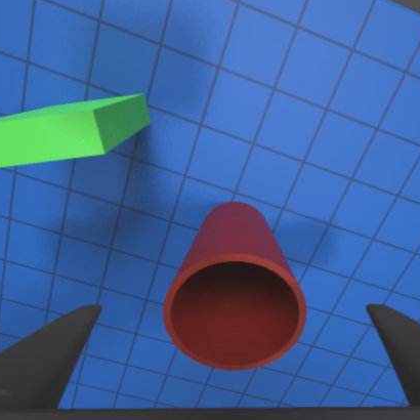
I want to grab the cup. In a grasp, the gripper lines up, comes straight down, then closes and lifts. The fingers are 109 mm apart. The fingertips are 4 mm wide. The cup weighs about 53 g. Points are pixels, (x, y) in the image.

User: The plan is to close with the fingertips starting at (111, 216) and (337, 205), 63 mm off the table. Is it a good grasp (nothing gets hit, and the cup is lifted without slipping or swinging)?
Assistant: No.
